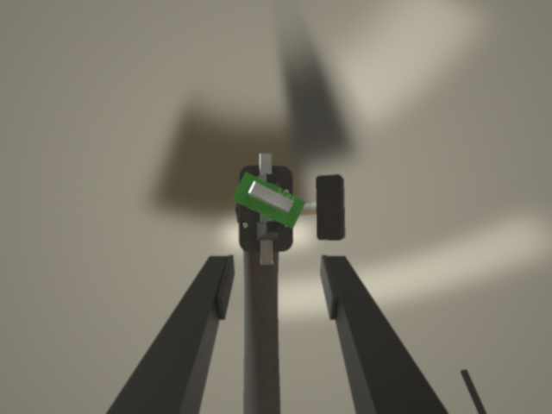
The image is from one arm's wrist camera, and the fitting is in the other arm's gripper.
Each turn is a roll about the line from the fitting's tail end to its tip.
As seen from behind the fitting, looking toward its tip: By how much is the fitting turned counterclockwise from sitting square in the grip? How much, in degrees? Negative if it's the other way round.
27

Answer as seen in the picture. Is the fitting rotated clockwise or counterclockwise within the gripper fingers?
Clockwise

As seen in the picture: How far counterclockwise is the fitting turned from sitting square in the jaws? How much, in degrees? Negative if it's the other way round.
-27

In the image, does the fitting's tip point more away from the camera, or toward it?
Toward

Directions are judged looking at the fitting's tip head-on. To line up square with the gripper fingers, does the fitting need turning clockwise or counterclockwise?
Counterclockwise
